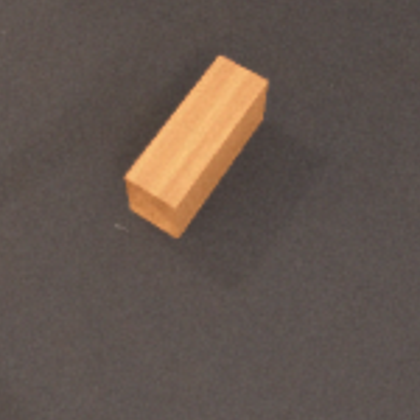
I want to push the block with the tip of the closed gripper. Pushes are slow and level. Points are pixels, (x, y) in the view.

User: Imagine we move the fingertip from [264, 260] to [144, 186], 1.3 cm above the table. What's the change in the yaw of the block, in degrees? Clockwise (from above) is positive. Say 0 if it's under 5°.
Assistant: 37
